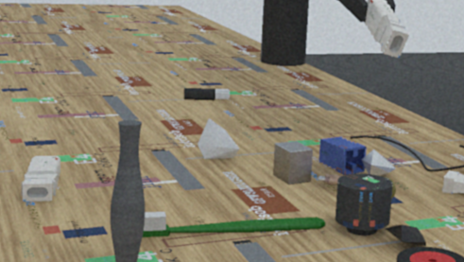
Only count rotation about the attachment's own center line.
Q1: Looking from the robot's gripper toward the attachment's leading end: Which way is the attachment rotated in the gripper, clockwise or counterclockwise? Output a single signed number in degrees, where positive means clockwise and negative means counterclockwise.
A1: -15
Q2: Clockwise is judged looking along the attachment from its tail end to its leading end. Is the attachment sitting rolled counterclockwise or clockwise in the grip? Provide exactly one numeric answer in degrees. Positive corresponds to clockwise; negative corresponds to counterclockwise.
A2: -15
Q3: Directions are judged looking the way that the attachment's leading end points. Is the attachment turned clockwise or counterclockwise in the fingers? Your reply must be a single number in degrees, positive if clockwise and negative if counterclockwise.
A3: -15
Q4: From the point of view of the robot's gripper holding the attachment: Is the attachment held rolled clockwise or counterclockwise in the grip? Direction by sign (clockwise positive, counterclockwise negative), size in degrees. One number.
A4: -15
